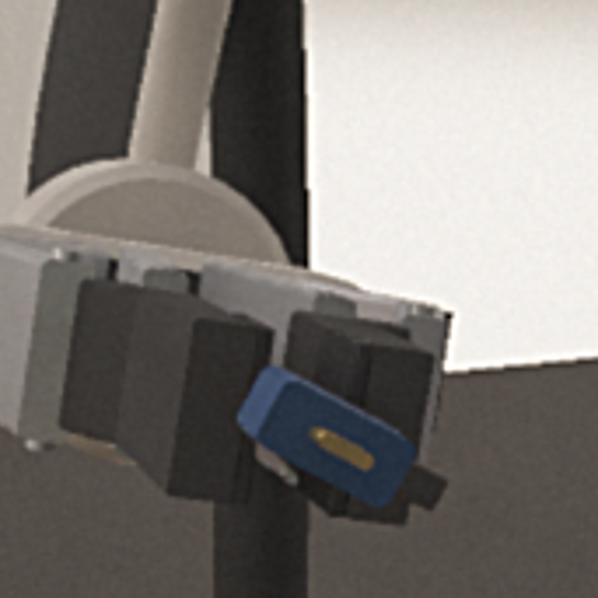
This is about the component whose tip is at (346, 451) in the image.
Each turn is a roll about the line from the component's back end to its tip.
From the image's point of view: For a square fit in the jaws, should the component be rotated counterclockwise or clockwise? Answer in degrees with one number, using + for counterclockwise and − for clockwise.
19.8
